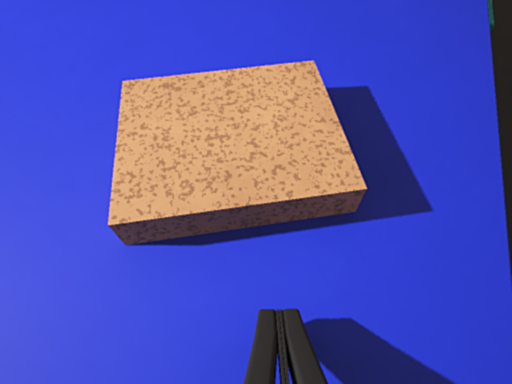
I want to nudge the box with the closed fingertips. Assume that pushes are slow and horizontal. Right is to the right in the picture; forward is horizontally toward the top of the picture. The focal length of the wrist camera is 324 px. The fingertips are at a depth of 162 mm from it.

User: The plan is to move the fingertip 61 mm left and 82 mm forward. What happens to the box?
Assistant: It slides, and turns clockwise by about 20° (seen from above).

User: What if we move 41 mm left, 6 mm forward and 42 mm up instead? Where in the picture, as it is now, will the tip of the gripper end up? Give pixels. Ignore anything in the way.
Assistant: (180, 281)
